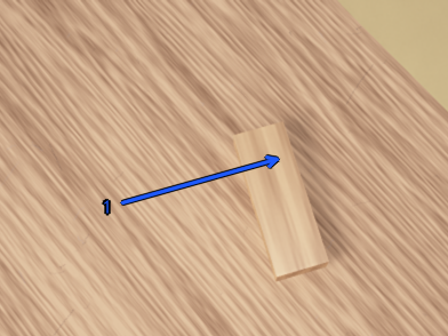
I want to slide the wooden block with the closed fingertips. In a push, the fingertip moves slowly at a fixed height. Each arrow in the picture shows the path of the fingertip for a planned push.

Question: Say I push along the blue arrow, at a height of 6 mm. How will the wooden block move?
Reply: It slides, and turns clockwise by about 35° (seen from above).
